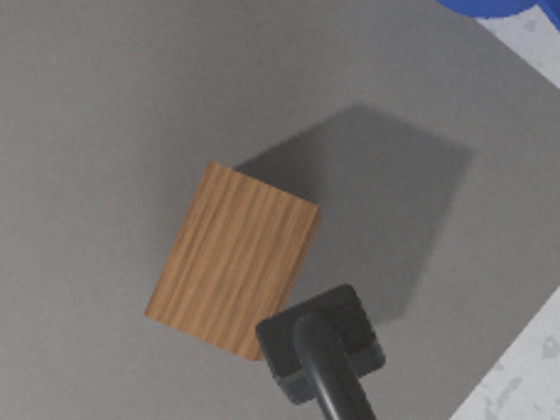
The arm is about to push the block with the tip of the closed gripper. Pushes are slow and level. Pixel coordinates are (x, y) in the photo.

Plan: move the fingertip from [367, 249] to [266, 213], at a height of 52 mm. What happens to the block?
It slides, and turns counterclockwise by about 30° (seen from above).
